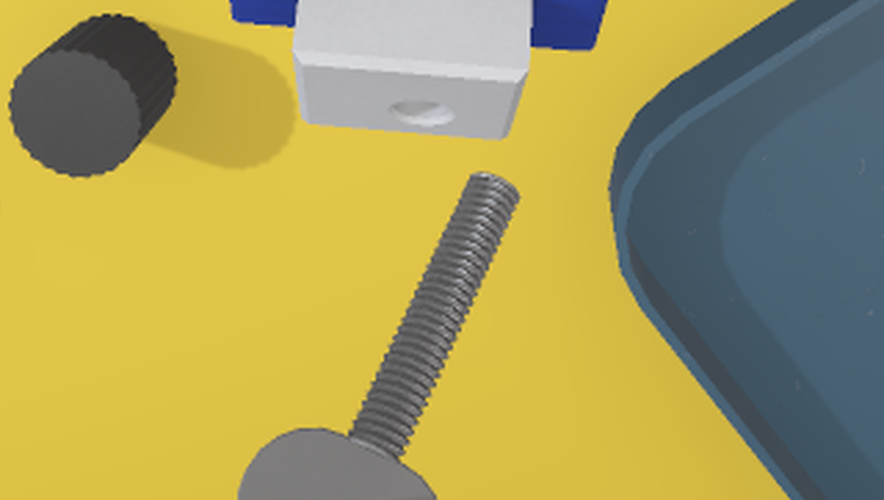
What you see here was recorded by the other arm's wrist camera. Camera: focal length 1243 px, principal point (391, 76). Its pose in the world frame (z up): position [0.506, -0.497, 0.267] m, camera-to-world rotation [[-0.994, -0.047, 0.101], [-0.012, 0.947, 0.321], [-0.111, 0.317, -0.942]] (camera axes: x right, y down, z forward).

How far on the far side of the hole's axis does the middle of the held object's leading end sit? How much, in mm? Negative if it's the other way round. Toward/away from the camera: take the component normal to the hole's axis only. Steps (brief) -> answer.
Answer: Leading end at (495, 186), hole at (421, 113)
Gap along the axis ≈ 11.0 mm
Pushed straight in, it lands at (500, 90)
Its miss has a component of 28.5 px towards the camera
Scale that way ≈ 3.28 px/mm
Offset = 28.5 / 3.28 = 8.7 mm
So: -8.7
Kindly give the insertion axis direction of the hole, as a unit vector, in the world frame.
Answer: [0.00, -0.75, -0.66]
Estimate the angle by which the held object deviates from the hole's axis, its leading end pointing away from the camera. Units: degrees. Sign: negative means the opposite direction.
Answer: 7
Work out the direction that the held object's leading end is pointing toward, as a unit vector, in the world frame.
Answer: [-0.34, -0.61, -0.71]
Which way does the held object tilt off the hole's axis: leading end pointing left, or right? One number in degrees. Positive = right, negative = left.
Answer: 20
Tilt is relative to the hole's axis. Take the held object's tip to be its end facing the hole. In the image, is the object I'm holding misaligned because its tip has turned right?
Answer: Yes
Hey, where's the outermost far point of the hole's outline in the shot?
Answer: (421, 123)
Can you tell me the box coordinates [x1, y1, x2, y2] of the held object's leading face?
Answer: [470, 171, 520, 201]
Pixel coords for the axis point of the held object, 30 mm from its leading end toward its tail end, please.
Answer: (373, 449)
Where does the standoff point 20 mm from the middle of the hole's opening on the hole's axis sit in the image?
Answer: (407, 283)
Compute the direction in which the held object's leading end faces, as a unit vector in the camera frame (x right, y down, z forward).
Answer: [0.42, -0.79, 0.44]
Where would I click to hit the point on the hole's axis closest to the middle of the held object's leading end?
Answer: (413, 204)
